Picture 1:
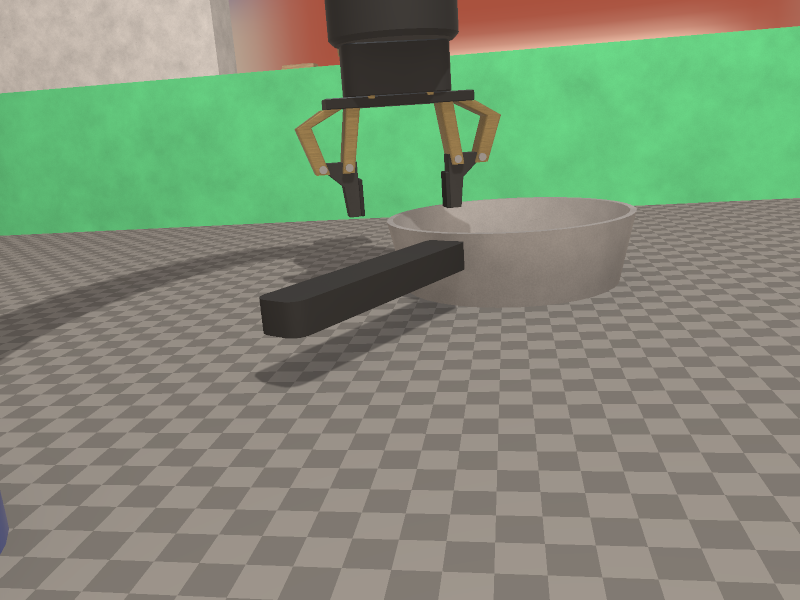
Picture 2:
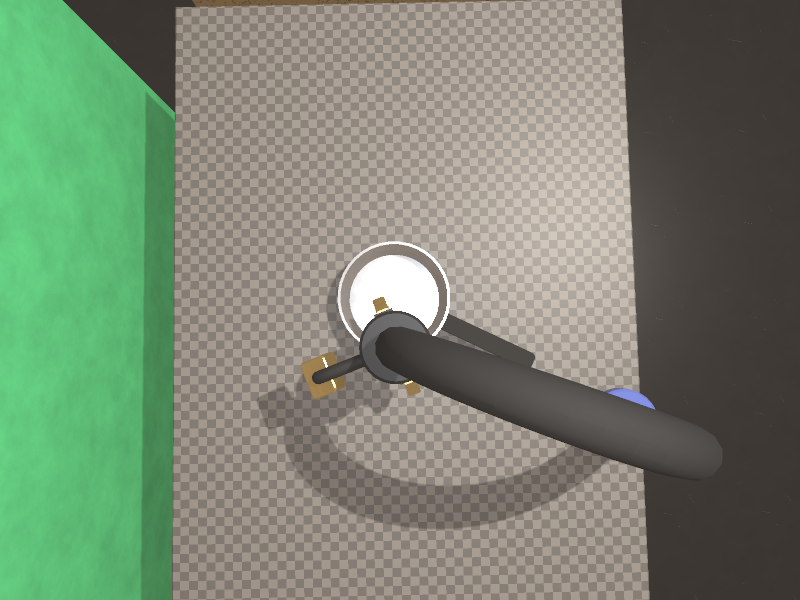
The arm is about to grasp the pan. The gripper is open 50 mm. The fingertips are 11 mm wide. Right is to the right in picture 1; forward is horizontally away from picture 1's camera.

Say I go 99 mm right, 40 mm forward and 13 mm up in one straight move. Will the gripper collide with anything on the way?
No.
